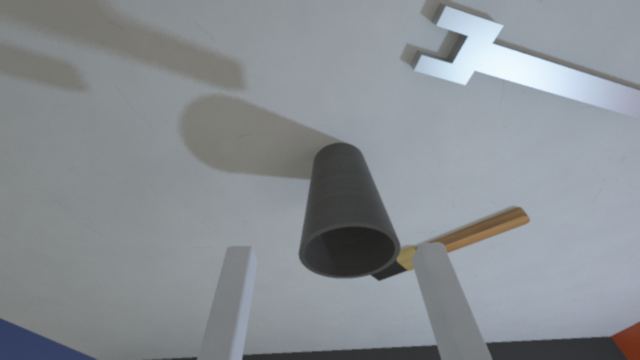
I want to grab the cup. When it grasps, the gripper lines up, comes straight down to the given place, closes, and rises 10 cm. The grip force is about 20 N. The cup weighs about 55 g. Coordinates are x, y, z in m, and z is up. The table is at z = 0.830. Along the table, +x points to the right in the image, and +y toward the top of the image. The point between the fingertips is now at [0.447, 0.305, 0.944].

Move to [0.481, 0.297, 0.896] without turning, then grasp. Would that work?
No.

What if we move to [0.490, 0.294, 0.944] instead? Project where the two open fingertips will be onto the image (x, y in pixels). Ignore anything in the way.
[341, 263] and [489, 260]

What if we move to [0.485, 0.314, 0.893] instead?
[328, 171] and [456, 170]
